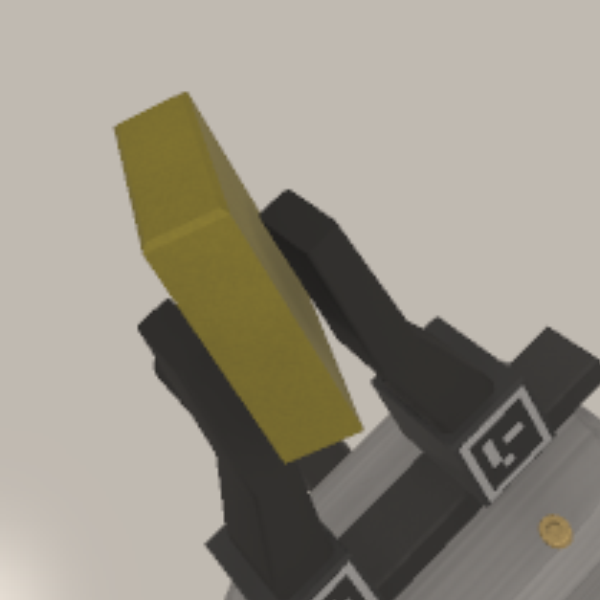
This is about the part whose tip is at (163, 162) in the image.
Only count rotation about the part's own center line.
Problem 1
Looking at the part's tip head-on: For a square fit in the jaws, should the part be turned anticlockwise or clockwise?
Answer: anticlockwise
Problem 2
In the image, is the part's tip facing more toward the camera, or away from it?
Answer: toward
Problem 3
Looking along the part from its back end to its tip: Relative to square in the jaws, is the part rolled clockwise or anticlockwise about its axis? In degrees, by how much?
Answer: anticlockwise, 23.3°
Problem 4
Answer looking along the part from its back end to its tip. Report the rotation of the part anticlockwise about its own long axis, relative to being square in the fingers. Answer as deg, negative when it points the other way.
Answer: +23.3
